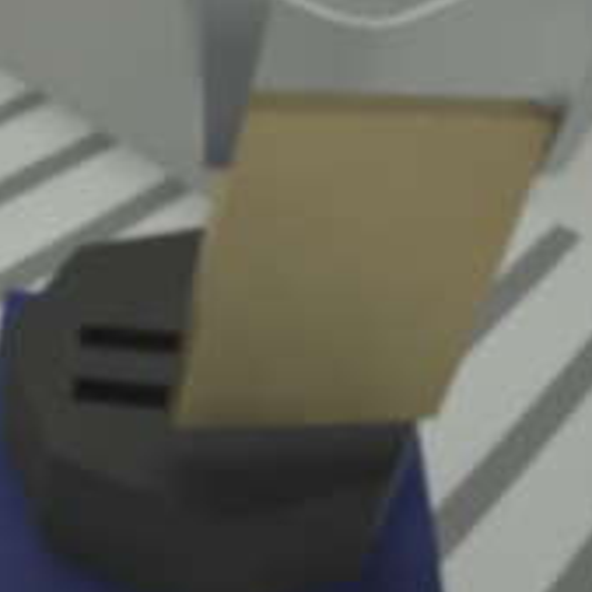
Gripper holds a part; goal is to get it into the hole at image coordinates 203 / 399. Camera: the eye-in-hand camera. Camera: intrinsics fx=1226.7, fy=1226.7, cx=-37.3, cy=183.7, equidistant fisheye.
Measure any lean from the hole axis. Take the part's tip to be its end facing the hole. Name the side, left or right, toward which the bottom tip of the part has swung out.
left
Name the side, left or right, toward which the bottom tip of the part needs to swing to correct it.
right
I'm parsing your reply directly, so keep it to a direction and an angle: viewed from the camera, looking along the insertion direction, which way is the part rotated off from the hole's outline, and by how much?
counterclockwise 10°
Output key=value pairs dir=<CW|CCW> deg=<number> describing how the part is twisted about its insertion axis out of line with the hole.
dir=CCW deg=10
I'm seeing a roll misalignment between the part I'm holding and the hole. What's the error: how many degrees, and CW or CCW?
10° CCW
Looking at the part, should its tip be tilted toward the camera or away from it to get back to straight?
toward
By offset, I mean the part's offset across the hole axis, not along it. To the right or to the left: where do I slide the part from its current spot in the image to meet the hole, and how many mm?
To the left, 14.4 mm
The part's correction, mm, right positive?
-14.4 mm
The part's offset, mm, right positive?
14.4 mm
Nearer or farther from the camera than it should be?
nearer
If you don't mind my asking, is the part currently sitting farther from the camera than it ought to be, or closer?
closer
